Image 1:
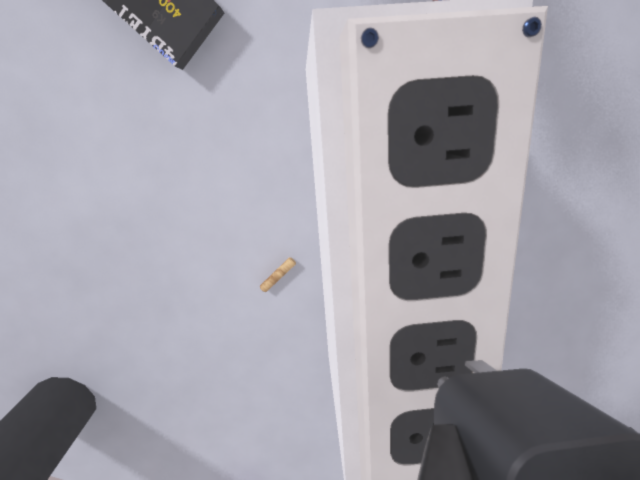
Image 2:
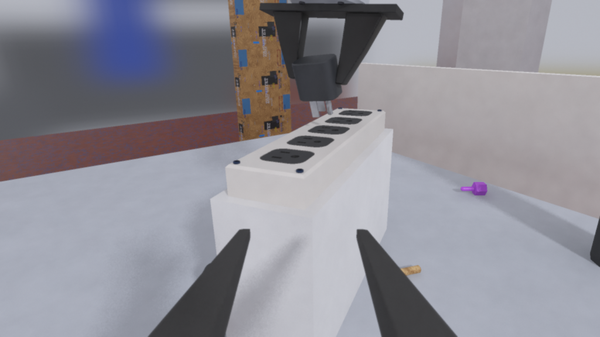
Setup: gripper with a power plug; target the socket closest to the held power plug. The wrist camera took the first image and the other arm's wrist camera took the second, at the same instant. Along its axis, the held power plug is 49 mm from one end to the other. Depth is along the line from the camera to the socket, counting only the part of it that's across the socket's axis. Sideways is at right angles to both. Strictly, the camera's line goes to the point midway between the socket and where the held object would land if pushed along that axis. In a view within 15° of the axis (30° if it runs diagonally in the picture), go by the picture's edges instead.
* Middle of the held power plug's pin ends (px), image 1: [459, 381]
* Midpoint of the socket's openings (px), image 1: [432, 357]
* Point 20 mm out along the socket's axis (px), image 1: [455, 396]
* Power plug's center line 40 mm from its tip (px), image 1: [551, 463]
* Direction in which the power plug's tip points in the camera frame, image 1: [-0.14, -0.08, 0.99]
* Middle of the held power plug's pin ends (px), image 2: [324, 114]
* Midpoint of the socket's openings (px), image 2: [328, 129]
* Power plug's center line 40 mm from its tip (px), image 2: [315, 69]
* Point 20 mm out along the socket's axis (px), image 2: [329, 107]
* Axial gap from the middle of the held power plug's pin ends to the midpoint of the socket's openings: 0.014 m
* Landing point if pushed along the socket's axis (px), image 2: [324, 129]
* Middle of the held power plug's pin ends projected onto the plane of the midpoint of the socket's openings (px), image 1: [443, 355]
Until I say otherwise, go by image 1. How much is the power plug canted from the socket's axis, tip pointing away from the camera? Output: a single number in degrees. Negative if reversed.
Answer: 10
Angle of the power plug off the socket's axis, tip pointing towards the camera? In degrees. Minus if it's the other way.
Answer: -10
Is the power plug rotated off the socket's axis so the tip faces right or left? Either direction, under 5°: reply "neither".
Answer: Left
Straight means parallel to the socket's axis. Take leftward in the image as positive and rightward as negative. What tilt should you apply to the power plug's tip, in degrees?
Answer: -11°
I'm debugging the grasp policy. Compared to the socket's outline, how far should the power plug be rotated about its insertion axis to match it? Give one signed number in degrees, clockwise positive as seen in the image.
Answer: -4°
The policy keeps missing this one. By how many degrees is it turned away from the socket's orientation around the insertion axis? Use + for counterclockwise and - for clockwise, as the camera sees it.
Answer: -4°
